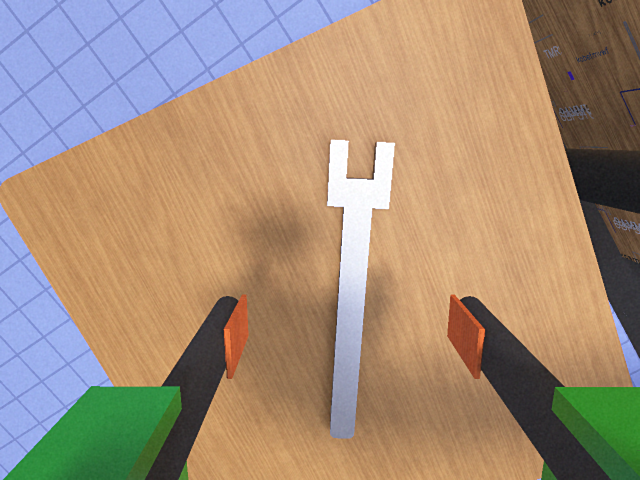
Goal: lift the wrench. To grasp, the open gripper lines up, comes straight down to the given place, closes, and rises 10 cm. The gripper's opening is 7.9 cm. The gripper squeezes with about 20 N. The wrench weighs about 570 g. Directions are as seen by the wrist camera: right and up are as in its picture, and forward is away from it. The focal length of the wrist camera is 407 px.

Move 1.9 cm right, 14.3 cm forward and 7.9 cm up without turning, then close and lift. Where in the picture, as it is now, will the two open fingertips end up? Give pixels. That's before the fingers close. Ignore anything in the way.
(307, 174) and (413, 174)

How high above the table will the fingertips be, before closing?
0.8 cm

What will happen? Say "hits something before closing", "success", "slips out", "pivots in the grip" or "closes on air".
pivots in the grip

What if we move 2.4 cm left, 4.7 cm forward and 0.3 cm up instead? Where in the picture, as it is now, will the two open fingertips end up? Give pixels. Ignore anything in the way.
(217, 293) and (372, 293)

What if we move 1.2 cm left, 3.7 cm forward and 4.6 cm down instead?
(235, 396) and (399, 397)

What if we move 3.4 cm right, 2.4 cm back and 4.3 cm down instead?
(337, 457) and (574, 458)

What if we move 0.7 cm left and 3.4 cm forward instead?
(246, 302) and (411, 302)
